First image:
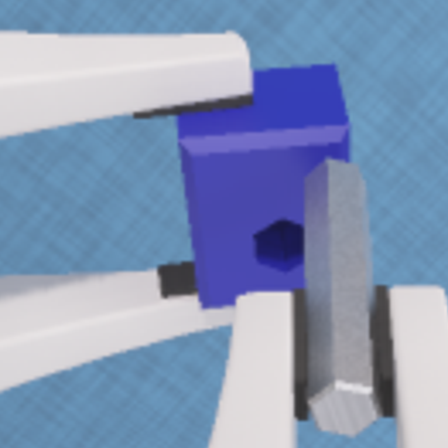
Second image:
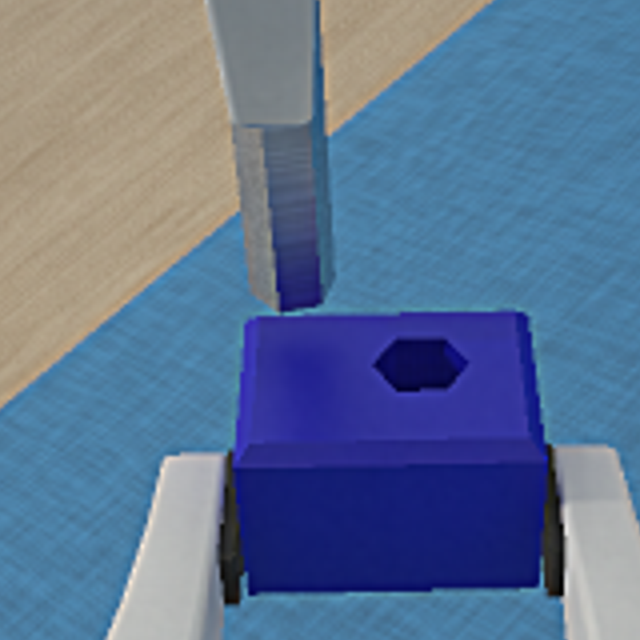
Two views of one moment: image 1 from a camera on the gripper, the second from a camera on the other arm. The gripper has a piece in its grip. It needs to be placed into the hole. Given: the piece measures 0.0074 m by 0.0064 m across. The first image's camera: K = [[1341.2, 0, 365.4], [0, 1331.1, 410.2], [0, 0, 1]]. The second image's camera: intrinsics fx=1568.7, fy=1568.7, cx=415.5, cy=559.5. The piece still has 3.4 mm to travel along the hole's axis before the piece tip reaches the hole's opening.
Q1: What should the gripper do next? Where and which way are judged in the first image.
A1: Tilt the piece's rear end 5° right, pivoting on its leading end. Roll it 13° clockwise, as seen from its rear end. Shift the piece 7.3 mm left and 10.0 mm away from the camera. Then slide it straight in.
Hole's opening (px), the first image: (284, 245)
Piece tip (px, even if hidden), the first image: (335, 182)
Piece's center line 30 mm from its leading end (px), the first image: (342, 350)
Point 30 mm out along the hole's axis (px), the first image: (308, 411)
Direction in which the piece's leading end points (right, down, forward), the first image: [-0.04, -0.68, 0.73]
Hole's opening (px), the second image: (420, 364)
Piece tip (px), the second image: (293, 289)
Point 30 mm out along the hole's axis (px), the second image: (419, 26)
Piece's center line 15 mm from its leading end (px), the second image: (280, 140)
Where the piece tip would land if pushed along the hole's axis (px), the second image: (295, 321)
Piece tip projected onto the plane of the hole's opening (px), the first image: (332, 166)
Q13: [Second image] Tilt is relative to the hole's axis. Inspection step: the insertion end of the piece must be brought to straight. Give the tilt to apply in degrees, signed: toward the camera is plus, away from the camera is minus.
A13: 5°
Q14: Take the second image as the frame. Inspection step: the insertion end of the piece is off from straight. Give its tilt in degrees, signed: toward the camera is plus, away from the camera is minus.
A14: -5°
